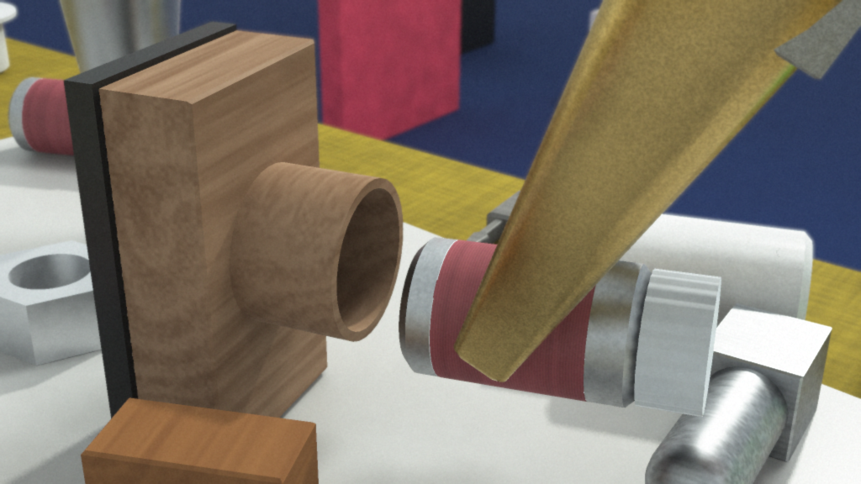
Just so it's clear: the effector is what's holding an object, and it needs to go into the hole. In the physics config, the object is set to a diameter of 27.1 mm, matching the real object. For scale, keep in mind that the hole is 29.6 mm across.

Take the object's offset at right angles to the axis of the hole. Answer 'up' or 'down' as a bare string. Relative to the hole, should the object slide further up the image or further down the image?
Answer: up
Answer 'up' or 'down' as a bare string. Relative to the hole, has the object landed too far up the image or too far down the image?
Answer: down
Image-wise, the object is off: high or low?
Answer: Low
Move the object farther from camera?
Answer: Yes
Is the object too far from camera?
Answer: No
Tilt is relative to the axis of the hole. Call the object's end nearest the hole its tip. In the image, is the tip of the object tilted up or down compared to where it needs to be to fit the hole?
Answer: down
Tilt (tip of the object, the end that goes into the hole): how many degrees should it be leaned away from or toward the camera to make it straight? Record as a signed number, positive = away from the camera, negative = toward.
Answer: 3°
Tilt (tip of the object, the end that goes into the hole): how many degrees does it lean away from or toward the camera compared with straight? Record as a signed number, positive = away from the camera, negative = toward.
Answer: -3°
